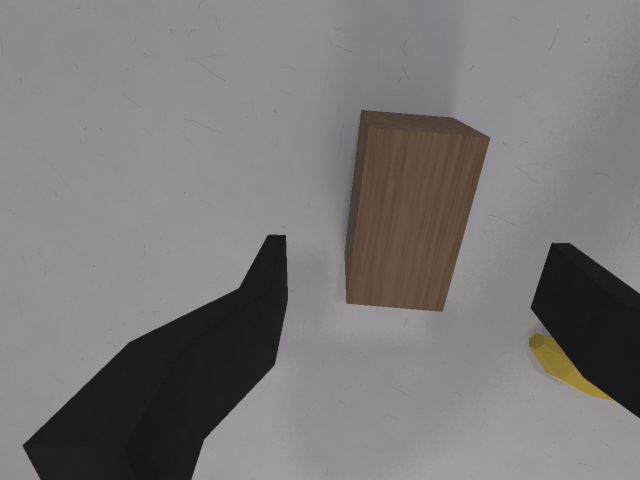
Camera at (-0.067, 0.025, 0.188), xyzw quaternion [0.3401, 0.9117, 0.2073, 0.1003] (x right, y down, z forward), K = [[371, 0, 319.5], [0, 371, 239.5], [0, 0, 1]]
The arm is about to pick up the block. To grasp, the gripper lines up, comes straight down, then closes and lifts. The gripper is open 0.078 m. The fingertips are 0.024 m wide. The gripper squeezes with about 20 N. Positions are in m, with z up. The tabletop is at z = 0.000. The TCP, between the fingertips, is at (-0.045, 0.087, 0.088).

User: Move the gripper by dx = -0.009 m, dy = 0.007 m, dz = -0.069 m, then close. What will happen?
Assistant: It's held firmly, and lifts cleanly.
